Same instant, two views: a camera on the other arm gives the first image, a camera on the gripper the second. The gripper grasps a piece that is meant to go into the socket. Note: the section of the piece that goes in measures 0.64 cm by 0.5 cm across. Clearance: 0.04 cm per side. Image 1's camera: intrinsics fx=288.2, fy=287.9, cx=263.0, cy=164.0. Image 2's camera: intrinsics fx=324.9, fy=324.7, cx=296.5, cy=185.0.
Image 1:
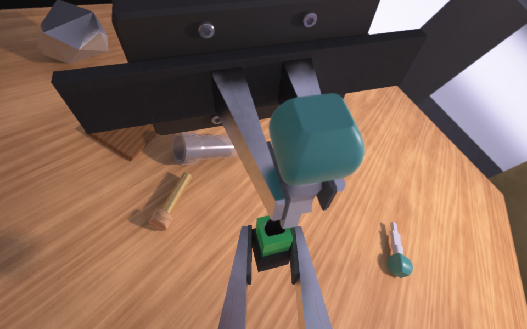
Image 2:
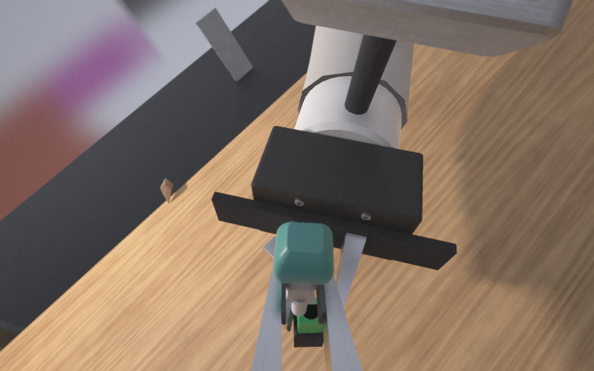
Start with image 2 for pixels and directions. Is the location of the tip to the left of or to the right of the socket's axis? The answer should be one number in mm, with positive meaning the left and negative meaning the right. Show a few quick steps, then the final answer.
Tip at (298, 308), socket at (310, 310)
Gap along the axis ≈ 1.8 mm
Pushed straight in, it lands at (298, 310)
Its miss has a component of 12.0 px to the left
Scale that way ≈ 2.34 px/mm
Offset = 12.0 / 2.34 = 5.1 mm
Answer: 5.1
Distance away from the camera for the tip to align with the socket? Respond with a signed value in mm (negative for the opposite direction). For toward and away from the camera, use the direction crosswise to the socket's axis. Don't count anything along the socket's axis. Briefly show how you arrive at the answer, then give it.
Image 2: tip at (298, 308), socket at (310, 310)
Image 1: tip at (288, 223), socket at (274, 228)
Let g be the gap along the axis, d the offset away from image 2's camera, and s the offset to the right in image 2
s ≈ -5.1 mm
In image 2 it looks -0.4 mm out along the axis: 0.35 g + 0.94 d + 0.05 s = -0.4
In image 1 it looks 2.9 mm out along the axis: 0.38 g - 0.88 d - 0.3 s = 2.9
Solving: g = 1.7 mm, d = -0.8 mm
Answer: 0.8
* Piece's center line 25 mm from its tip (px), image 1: (299, 189)
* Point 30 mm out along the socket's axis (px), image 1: (283, 187)
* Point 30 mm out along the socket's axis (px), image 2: (315, 279)
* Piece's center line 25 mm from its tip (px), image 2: (301, 283)
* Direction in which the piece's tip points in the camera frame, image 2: [-0.03, 0.65, 0.76]
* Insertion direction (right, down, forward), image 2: [-0.03, 0.65, 0.76]
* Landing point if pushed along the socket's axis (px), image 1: (288, 225)
